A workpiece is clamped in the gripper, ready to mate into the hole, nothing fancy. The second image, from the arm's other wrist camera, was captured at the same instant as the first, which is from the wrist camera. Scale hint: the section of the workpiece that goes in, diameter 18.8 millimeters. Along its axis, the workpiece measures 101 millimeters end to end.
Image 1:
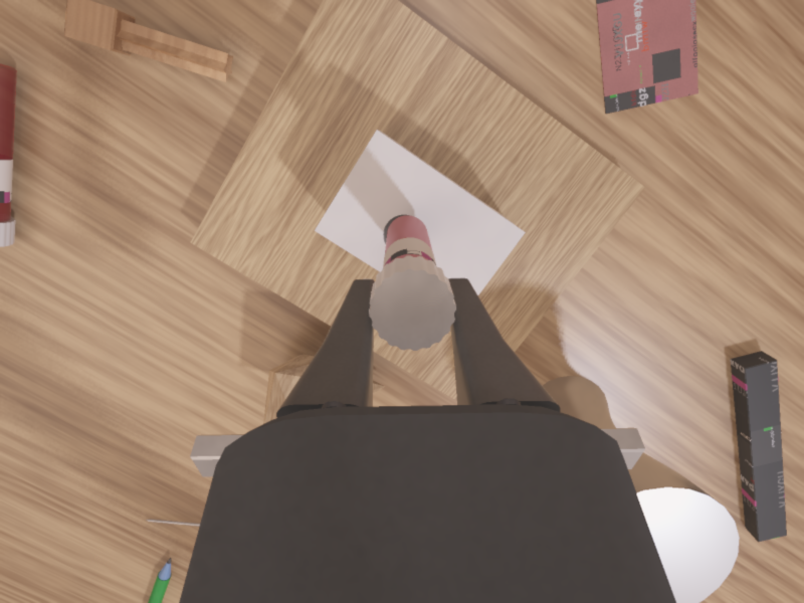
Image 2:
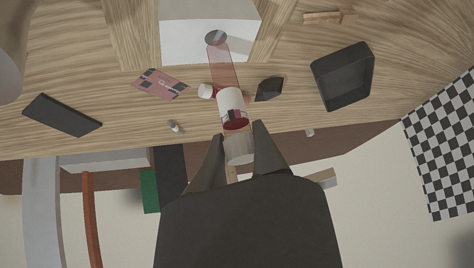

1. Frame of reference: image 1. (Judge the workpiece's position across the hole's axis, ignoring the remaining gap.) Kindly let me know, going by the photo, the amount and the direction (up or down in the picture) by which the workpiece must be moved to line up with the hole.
Down, 2 mm
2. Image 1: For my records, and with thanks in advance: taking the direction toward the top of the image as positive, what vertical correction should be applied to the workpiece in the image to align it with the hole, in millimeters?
-2 mm
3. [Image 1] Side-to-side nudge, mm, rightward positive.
-1 mm
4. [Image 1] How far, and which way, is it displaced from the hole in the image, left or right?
1 mm right
